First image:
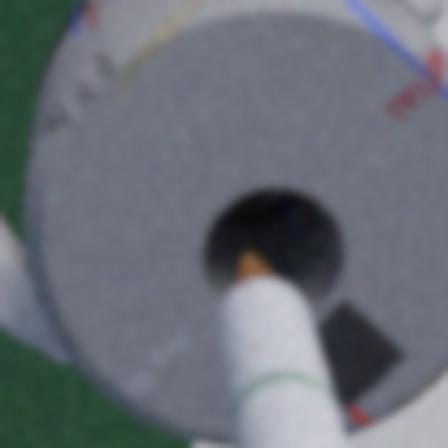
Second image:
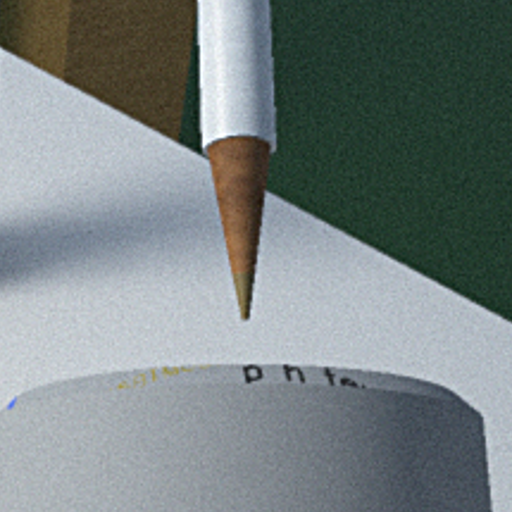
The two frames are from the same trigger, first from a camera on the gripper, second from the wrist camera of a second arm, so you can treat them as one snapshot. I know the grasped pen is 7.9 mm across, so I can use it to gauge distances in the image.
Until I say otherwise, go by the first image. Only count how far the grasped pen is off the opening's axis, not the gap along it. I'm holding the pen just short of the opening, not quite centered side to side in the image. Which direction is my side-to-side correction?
Rightward.

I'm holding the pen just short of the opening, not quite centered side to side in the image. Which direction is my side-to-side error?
Leftward.

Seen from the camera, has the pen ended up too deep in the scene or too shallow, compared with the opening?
Too shallow
